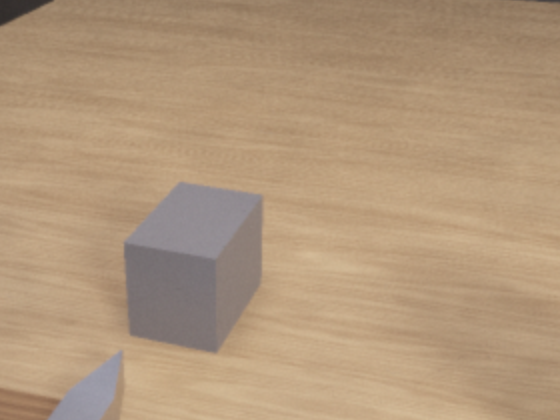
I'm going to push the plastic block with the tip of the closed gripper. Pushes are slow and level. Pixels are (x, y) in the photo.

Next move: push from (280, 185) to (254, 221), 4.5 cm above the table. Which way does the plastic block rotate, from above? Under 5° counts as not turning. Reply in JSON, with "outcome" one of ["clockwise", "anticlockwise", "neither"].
{"outcome": "clockwise"}
